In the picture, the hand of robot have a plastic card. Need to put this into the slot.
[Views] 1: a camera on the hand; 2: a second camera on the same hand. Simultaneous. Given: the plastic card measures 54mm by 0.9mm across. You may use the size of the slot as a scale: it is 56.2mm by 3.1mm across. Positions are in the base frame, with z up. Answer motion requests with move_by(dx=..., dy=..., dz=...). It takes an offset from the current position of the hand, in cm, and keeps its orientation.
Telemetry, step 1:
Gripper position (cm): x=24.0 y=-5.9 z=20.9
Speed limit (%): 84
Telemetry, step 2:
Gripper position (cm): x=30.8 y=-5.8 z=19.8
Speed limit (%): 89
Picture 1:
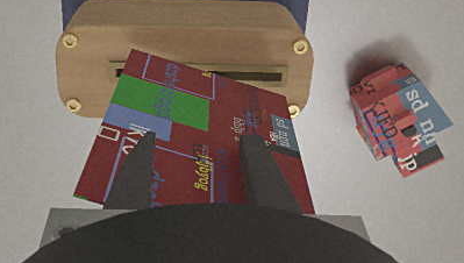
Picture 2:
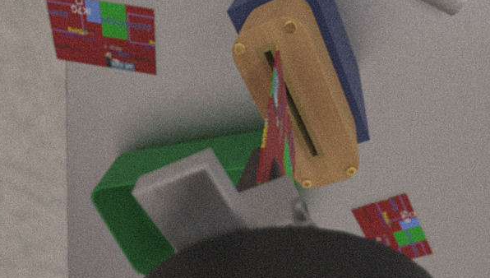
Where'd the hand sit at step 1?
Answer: x=24.0 y=-5.9 z=20.9
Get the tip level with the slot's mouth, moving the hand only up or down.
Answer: move_by(dx=0.0, dy=0.0, dz=-0.2)
